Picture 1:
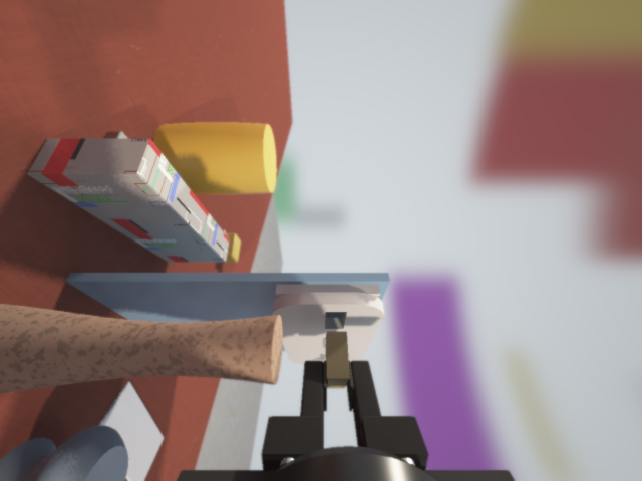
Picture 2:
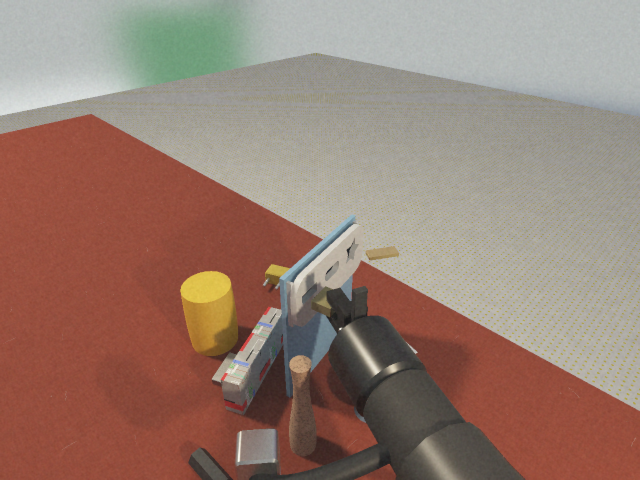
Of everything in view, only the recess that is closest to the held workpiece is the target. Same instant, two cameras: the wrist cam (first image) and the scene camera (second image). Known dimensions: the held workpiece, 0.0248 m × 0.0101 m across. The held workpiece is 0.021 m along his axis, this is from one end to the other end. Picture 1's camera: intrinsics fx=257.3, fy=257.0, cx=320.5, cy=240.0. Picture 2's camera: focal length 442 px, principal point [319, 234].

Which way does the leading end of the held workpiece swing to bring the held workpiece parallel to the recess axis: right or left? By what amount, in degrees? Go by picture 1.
0°
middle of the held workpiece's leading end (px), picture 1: [335, 338]
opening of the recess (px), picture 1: [335, 320]
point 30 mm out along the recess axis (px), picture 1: [337, 382]
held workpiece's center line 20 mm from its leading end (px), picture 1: [336, 381]
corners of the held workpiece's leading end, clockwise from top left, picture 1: [327, 331], [345, 331], [342, 344], [326, 344]
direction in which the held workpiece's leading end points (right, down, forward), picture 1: [0.00, -0.79, 0.61]
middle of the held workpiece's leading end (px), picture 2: [318, 297]
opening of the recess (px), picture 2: [309, 293]
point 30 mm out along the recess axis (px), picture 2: [337, 304]
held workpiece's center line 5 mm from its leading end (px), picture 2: [322, 299]
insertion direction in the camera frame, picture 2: [-0.84, -0.29, 0.45]
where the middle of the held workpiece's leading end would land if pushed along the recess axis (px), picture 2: [309, 293]
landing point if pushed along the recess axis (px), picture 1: [334, 320]
